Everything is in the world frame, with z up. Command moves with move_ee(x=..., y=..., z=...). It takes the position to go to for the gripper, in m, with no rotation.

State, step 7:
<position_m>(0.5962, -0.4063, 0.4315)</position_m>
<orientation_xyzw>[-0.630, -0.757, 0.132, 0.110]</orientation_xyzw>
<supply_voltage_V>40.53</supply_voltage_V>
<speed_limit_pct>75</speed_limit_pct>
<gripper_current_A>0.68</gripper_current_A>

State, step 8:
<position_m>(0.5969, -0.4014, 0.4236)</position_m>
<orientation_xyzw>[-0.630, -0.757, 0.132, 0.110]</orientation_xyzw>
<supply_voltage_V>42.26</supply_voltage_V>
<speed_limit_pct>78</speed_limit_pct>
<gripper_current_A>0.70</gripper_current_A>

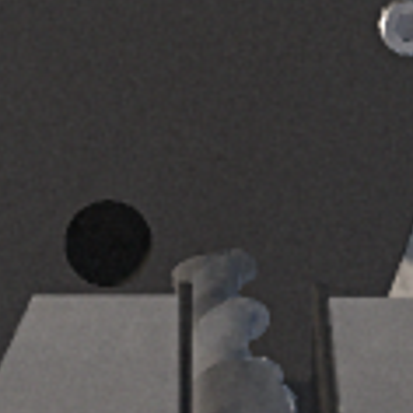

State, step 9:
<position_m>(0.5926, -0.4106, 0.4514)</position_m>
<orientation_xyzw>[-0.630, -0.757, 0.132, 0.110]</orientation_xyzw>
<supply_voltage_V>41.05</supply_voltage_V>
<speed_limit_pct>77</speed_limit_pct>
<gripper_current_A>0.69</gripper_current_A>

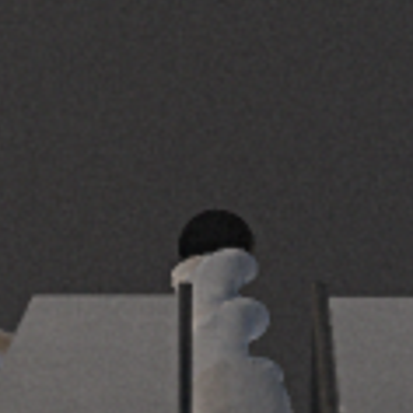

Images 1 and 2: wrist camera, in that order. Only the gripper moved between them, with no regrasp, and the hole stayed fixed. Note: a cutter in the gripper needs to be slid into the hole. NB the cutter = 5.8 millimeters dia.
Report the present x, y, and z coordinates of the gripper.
(0.5926, -0.4106, 0.4514)

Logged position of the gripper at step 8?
(0.5969, -0.4014, 0.4236)

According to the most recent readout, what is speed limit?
77%

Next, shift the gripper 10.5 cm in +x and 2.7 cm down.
move_ee(x=0.6976, y=-0.4106, z=0.4244)
